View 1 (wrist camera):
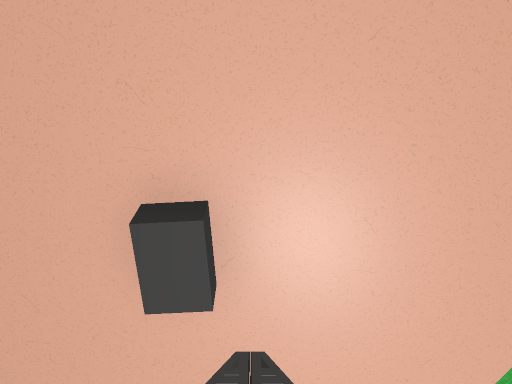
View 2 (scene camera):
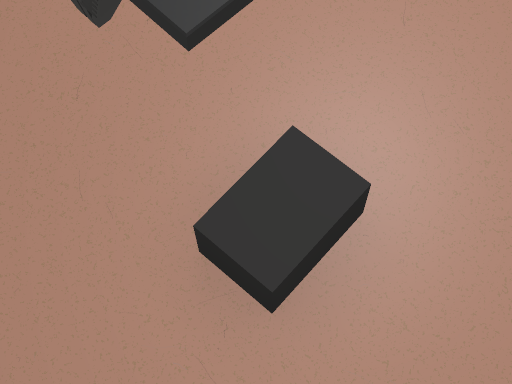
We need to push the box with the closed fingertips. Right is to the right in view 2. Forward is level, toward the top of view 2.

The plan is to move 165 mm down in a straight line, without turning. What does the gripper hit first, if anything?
The table
